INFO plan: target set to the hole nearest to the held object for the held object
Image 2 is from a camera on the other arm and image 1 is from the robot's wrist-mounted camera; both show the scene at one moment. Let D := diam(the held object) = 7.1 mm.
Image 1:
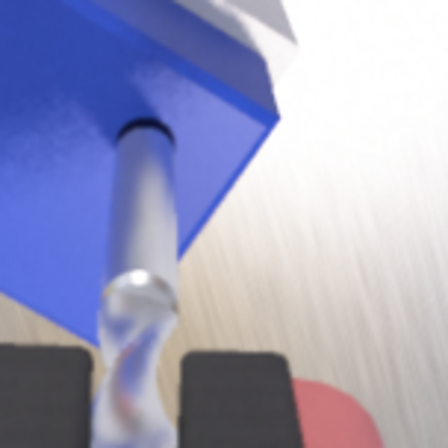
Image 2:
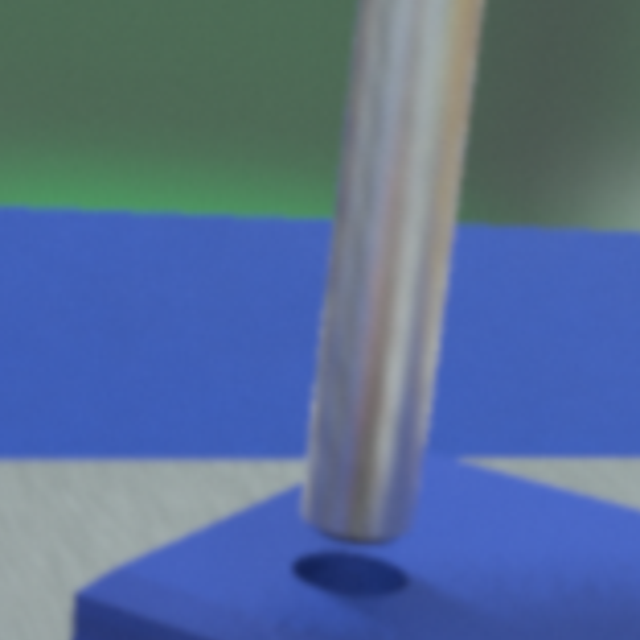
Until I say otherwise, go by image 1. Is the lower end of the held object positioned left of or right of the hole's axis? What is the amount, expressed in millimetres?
0 mm
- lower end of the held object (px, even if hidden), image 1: (144, 154)
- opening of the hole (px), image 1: (145, 144)
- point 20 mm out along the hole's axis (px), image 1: (143, 215)
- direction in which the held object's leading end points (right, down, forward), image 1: [0.01, -0.28, 0.96]
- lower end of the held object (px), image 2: (356, 528)
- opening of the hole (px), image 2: (349, 573)
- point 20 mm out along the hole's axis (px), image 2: (388, 254)
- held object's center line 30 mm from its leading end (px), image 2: (417, 30)
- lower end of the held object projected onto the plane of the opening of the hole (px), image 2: (351, 573)
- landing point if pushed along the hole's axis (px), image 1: (145, 144)
